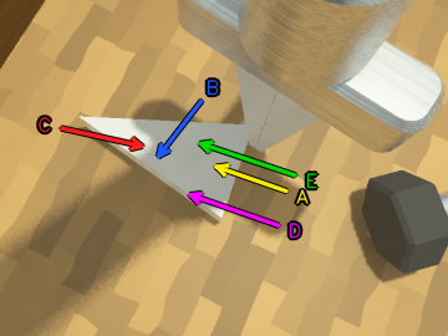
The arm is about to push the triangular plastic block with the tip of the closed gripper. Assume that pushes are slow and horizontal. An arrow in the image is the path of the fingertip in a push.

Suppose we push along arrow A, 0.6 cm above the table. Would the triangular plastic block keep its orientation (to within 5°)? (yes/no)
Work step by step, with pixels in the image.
The push goes from (286, 191) to (216, 166).
In the image, it goes mostly left.
The center of mass is at (184, 156).
The push's line passes through the center of mass.
Pushing left, through the center of mass, slides it with almost no turn.
Answer: yes
